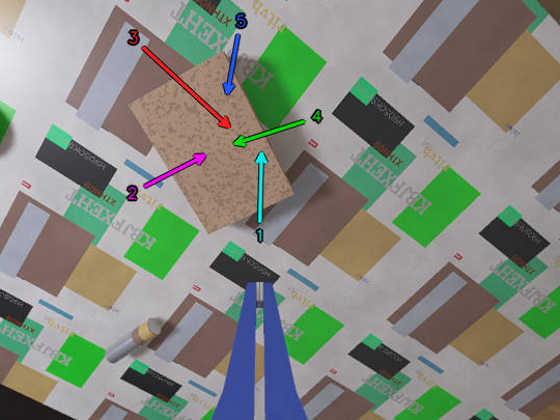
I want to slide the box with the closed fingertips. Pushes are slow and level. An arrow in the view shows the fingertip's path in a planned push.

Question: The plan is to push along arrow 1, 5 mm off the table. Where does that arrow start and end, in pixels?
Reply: From (259, 221) to (261, 153)

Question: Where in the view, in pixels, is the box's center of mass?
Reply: (217, 148)

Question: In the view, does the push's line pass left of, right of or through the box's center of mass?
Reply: Right of it

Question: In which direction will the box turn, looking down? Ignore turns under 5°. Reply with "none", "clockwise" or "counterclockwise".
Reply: counterclockwise
